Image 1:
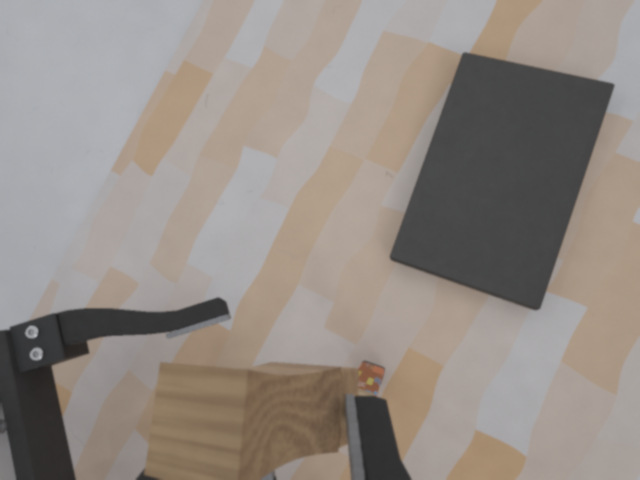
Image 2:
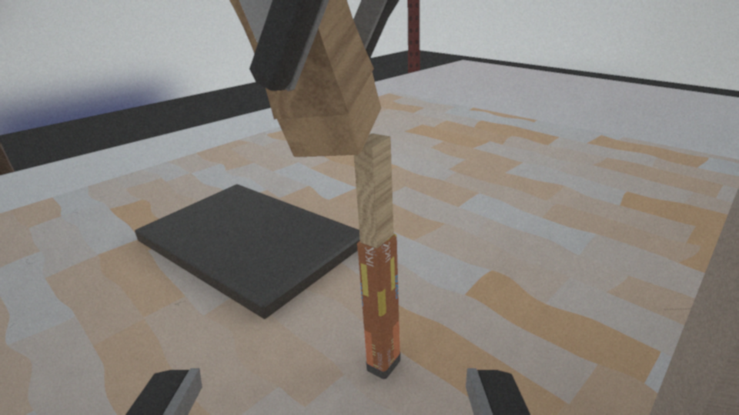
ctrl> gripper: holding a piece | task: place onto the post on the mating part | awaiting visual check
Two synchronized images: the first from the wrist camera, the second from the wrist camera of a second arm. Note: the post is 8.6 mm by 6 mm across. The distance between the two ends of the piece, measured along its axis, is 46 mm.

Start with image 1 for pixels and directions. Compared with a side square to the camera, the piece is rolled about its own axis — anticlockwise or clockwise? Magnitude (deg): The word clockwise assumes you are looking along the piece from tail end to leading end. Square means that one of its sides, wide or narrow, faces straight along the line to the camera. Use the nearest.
14° clockwise
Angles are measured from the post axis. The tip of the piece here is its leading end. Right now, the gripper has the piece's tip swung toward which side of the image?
Right
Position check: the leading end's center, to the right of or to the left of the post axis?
Left
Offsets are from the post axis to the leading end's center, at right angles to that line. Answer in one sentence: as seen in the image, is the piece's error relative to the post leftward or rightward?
Its error is leftward.
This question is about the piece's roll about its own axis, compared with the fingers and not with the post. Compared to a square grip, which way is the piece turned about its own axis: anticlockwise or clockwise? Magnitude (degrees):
3° clockwise
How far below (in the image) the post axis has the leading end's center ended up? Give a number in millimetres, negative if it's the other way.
-6.4
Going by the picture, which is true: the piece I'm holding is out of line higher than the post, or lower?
higher
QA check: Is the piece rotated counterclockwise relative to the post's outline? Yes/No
Yes
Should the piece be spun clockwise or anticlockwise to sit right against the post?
clockwise
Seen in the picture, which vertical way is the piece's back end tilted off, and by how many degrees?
Up, 7°
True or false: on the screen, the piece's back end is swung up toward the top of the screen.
True
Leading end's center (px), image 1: [322, 400]
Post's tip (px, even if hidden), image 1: [347, 423]
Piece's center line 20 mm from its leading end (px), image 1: [280, 408]
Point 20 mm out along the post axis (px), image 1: [334, 450]
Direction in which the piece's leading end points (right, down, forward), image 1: [0.46, 0.24, 0.85]
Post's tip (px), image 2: [372, 140]
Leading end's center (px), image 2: [338, 131]
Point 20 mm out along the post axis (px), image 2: [367, 57]
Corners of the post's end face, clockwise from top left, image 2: [352, 143], [371, 133], [391, 136], [372, 147]
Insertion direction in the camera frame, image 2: [0.05, 0.88, 0.48]
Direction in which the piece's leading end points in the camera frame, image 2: [0.25, 0.72, 0.65]
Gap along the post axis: 3.8 mm
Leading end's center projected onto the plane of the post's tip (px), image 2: [340, 146]
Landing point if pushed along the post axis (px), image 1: [325, 397]
